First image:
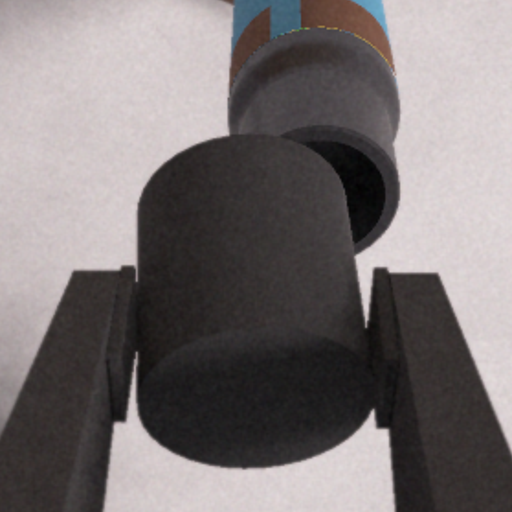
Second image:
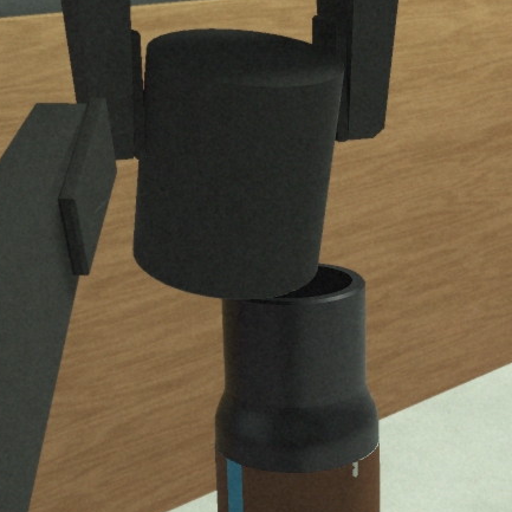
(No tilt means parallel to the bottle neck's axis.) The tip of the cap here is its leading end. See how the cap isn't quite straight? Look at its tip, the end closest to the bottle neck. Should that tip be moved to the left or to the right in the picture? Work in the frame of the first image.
Right

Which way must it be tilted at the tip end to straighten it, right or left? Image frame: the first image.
right

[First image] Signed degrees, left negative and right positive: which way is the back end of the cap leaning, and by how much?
+4°

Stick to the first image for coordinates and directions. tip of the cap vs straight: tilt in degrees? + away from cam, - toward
-12°

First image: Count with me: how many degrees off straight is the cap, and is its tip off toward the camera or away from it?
12 degrees, toward the camera.

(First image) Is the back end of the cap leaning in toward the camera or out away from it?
away

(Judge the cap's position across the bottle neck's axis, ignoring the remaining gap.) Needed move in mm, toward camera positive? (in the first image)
-1 mm

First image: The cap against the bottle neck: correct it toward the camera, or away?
away

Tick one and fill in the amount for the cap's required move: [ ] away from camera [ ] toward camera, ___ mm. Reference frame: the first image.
Away from camera, 1 mm

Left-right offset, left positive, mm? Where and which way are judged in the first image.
10 mm
